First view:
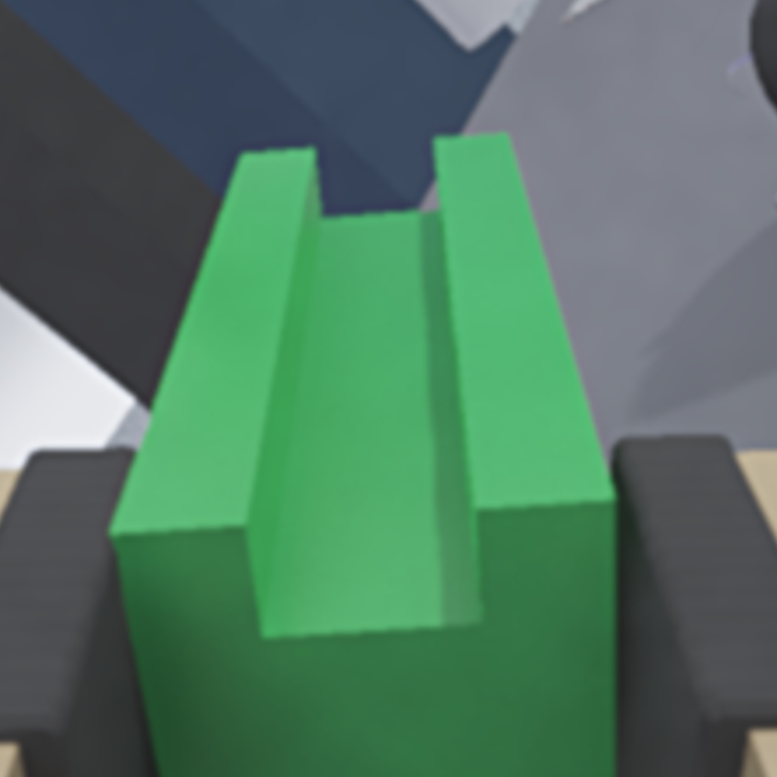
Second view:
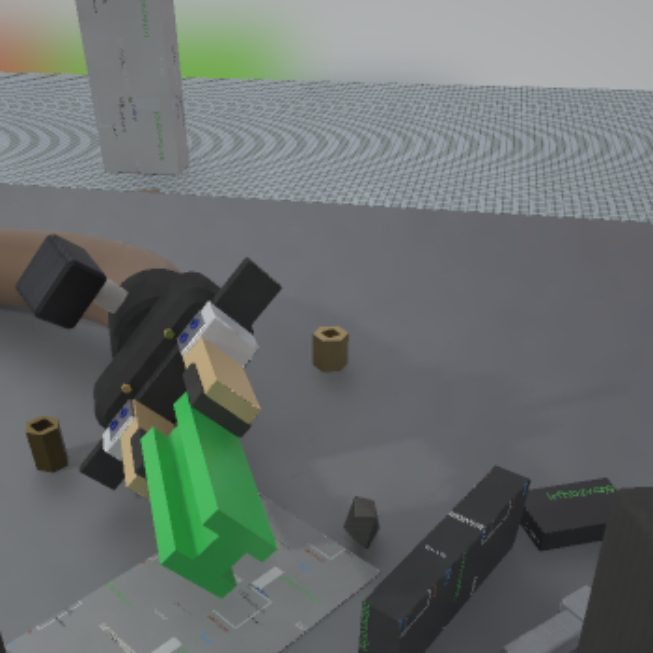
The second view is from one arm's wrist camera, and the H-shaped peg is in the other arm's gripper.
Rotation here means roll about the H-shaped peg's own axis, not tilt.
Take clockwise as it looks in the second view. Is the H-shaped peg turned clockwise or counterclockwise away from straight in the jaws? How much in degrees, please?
4° clockwise
